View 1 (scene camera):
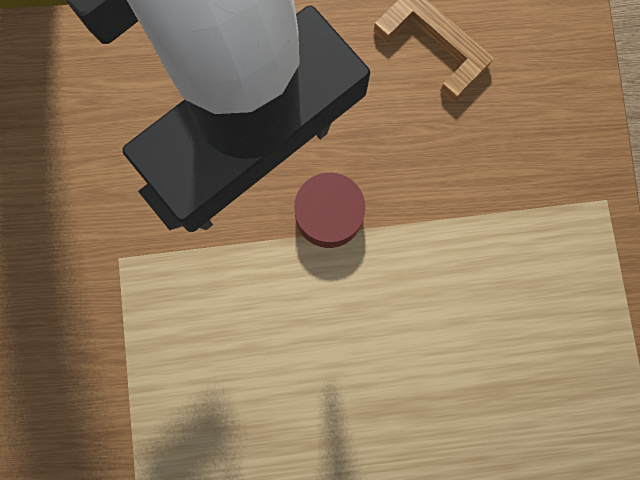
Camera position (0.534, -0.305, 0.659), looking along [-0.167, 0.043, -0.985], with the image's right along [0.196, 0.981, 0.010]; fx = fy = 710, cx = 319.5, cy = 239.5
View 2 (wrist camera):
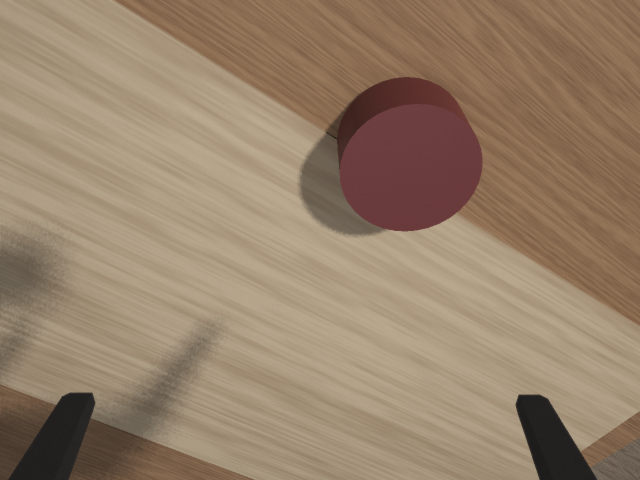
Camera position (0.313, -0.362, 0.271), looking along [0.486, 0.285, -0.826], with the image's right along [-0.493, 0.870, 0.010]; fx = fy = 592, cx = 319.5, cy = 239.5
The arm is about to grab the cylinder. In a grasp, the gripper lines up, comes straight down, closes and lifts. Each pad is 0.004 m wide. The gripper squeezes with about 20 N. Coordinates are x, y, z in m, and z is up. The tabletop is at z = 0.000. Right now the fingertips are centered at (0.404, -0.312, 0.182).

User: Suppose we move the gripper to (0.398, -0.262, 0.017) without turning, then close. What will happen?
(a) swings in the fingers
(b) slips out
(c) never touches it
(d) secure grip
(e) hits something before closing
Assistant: d

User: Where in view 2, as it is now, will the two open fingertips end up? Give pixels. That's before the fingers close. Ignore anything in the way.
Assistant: (308, 152) and (508, 154)

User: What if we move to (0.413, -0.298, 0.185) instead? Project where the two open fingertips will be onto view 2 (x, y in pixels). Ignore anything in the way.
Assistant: (139, 452) and (545, 453)

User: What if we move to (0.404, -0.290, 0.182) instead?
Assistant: (188, 429) and (591, 430)

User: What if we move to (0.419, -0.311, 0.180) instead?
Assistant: (81, 429) and (478, 430)

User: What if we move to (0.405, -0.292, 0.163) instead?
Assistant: (194, 368) and (557, 370)

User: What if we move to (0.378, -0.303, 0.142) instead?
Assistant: (207, 230) and (566, 234)

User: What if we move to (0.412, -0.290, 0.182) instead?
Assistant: (173, 446) and (566, 447)

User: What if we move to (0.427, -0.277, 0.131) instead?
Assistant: (225, 352) and (511, 354)
